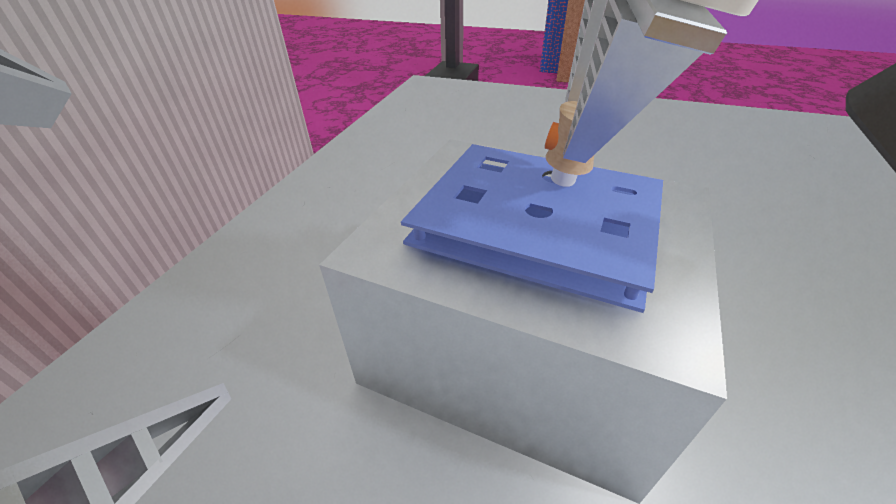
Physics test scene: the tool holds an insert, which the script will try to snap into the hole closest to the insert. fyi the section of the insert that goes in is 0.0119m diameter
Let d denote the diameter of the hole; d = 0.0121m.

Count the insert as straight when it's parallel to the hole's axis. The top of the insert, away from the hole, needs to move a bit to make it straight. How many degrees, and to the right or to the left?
7° to the left
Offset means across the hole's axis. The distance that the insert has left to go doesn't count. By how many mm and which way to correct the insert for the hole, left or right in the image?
4 mm left
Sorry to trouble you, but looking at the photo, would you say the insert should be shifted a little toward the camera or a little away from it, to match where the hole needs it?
away
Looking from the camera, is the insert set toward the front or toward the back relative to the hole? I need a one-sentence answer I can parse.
It is set toward the front.
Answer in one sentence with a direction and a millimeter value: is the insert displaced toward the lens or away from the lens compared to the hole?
It is displaced 3 mm toward the lens.
